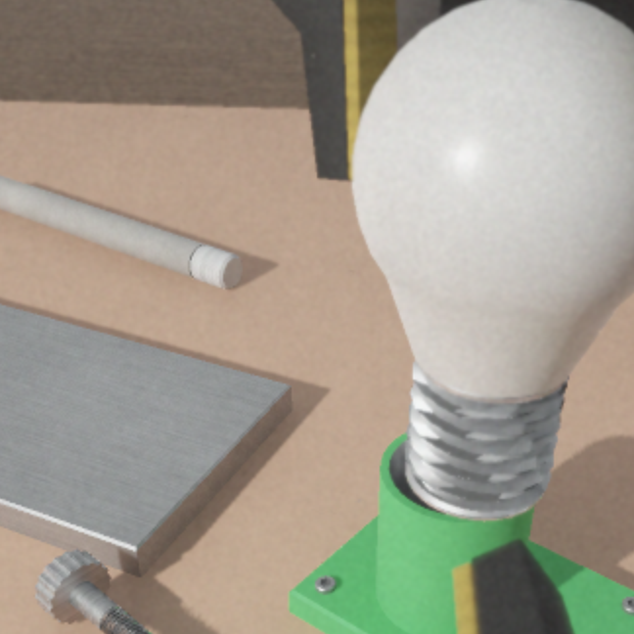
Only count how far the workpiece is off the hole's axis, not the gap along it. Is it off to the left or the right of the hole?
right
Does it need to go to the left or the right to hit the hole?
left
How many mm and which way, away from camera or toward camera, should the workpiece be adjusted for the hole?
9.6 mm away from the camera.
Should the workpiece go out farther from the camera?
Yes
